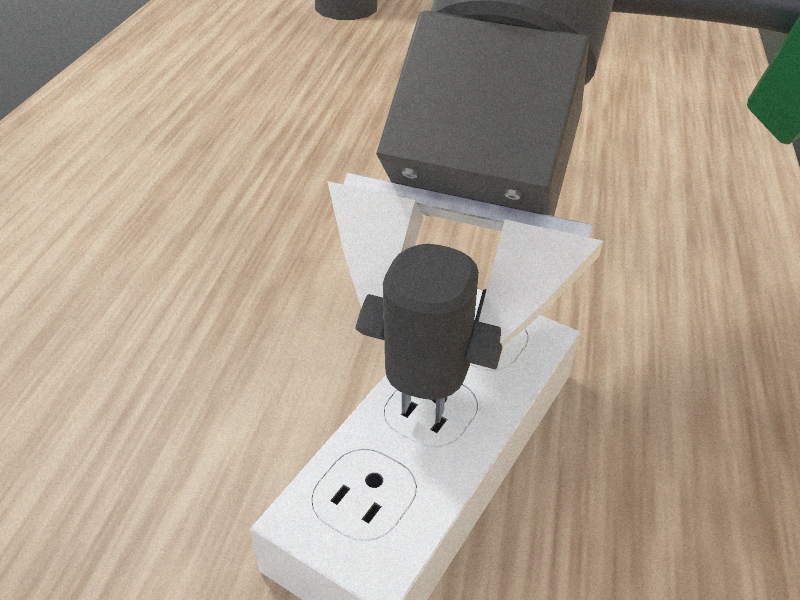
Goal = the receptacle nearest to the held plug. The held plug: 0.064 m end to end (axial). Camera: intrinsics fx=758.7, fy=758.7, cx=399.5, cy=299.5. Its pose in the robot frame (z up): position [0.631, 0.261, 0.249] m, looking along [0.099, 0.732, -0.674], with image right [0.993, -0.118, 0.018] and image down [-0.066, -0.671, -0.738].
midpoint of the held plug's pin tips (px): (427, 401)
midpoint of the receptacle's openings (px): (431, 407)
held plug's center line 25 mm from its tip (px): (428, 355)
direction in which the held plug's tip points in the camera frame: [0.01, 0.71, 0.70]
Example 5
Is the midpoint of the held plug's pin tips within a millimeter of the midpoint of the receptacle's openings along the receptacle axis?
no
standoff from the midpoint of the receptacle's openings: 7 mm
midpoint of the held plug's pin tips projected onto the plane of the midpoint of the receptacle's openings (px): (426, 413)
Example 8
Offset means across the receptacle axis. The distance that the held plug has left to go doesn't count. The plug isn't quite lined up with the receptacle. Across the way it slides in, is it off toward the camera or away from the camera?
toward
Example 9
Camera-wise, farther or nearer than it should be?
Nearer
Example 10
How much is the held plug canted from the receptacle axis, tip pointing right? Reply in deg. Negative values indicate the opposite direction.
1.2
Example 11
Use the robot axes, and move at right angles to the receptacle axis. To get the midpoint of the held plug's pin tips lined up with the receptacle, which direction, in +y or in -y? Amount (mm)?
+y, 2 mm
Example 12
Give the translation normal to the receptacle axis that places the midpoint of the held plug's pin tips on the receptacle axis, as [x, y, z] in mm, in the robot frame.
[2.2, 2.4, 0.0]
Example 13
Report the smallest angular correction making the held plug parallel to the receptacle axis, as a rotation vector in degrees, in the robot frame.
[-2, 2, 0]
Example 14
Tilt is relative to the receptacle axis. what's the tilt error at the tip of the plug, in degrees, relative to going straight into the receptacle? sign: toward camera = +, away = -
-2.1°
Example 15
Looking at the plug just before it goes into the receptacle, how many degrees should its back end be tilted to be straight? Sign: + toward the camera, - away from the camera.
-2.1°
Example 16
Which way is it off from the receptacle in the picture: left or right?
Left
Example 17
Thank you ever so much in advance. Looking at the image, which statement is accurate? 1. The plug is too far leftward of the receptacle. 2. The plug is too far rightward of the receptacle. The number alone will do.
1
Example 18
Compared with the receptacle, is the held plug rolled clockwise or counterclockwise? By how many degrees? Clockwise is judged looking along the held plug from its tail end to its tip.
counterclockwise, 13.3°
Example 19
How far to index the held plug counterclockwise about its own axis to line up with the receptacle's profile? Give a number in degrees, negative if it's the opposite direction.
-13.3
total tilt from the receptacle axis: 2.4°
